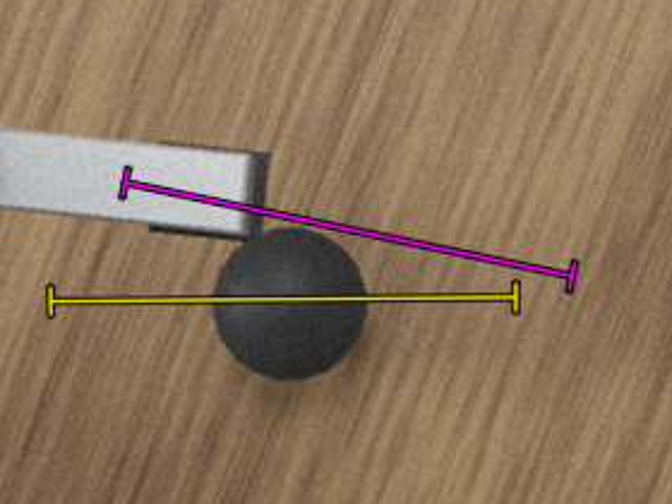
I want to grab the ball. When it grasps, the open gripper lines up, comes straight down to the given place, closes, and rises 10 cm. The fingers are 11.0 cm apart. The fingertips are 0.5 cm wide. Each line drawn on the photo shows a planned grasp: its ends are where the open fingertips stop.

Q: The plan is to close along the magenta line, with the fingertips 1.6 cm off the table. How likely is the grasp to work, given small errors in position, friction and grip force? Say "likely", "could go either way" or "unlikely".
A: unlikely
